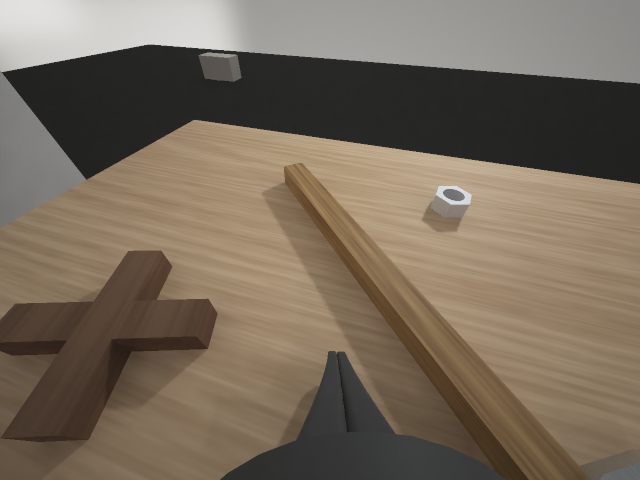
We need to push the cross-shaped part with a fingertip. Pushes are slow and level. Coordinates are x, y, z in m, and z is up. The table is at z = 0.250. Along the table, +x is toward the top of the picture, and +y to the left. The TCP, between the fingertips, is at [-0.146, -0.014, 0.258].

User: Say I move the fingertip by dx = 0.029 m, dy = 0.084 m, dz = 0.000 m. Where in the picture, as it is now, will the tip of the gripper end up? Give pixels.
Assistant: [181, 300]

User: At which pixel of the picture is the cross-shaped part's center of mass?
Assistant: [112, 326]

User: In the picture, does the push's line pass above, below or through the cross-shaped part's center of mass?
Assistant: Above it

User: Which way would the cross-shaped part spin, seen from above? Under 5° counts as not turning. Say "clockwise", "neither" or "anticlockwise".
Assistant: anticlockwise
